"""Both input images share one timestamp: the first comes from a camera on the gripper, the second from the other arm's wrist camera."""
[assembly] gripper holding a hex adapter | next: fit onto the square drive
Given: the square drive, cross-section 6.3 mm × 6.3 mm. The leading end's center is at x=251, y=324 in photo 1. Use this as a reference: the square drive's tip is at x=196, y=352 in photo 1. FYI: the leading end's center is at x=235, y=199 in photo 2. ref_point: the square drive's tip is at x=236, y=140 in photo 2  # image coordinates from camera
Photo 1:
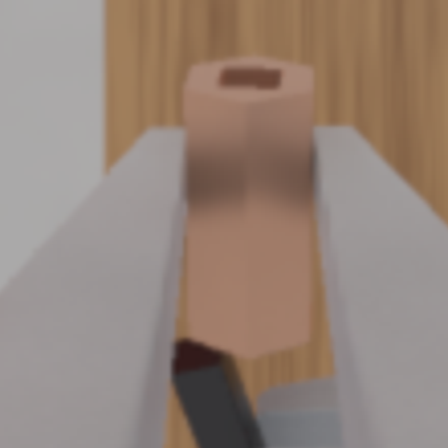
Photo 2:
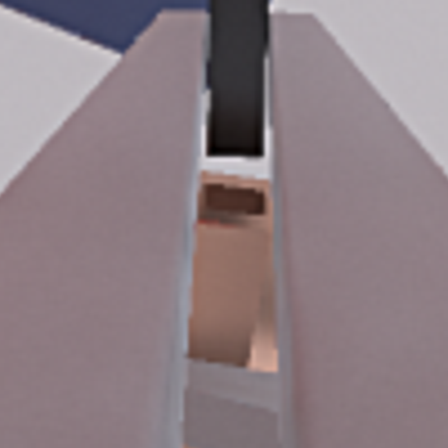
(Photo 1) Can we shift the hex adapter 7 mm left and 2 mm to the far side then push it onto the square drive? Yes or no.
No. Swing the hex adapter's rear end 17.2° left and 3.2° to the near side, pivoting on its leading end. Then make that move, and guide it straight on.

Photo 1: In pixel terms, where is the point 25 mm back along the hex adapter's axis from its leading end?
x=250, y=118

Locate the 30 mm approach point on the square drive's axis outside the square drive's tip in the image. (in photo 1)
x=112, y=132

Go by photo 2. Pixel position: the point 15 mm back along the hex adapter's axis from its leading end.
x=213, y=324

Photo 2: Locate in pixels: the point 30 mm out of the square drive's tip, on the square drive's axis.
x=232, y=339

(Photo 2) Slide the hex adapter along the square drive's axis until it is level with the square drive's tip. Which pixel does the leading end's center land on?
x=235, y=181

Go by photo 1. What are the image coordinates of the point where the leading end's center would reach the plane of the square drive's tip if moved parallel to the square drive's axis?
x=257, y=340

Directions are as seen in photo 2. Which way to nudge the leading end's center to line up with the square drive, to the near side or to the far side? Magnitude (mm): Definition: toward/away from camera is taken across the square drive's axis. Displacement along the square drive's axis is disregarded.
Far side, 7 mm

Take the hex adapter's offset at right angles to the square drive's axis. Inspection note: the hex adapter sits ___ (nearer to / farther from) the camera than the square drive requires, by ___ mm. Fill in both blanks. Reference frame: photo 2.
Nearer to, 7 mm

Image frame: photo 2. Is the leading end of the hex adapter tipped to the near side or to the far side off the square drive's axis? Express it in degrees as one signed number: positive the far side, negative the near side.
15.7

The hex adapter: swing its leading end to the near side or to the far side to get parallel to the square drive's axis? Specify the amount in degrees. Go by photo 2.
Near side, 15.7°
